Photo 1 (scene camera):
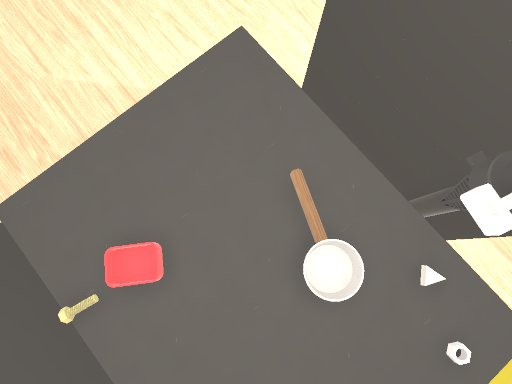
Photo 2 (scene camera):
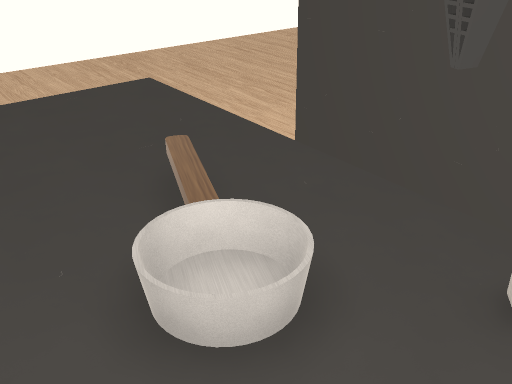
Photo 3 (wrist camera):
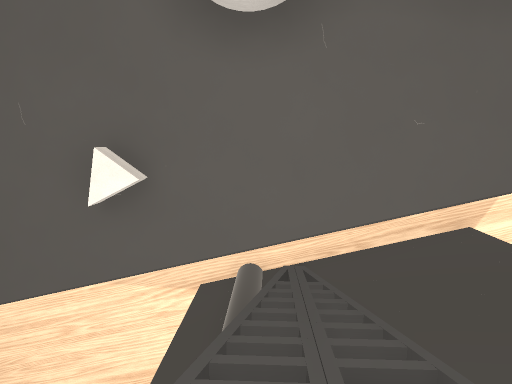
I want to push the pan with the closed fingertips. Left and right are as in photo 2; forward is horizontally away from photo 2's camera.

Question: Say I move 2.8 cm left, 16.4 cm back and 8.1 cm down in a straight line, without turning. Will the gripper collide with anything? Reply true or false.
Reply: false
